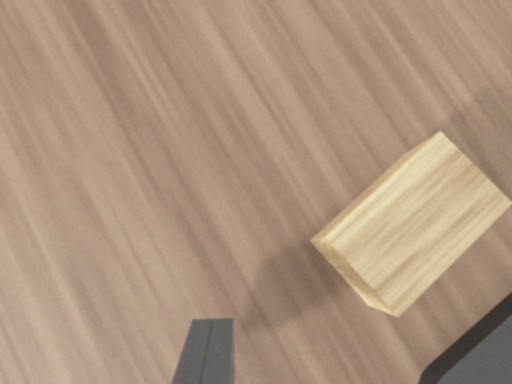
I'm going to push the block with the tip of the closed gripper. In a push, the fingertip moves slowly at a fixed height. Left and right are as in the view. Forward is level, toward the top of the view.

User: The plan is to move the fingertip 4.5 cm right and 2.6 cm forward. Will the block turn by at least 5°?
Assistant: No.

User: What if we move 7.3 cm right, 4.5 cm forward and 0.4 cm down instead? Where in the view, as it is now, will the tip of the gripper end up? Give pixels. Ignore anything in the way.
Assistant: (443, 194)
